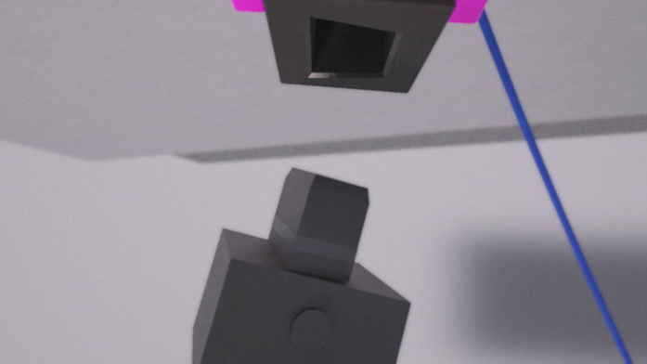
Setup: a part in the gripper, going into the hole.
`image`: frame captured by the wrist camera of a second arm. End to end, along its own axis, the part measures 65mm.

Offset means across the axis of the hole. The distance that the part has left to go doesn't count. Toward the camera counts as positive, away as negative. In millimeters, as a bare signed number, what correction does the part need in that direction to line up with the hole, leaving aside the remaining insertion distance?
5

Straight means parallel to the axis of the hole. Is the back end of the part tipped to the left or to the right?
left

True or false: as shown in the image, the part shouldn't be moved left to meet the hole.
True

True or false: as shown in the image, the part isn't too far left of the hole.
False

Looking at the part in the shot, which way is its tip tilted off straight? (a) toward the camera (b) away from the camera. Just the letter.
a
